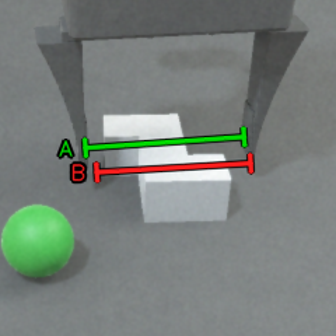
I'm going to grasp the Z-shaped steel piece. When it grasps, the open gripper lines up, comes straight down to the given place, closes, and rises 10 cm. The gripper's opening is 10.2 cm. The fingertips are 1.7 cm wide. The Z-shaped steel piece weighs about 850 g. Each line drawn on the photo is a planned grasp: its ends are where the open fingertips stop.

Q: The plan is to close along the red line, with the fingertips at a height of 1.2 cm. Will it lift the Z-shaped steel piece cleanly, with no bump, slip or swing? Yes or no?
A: Yes
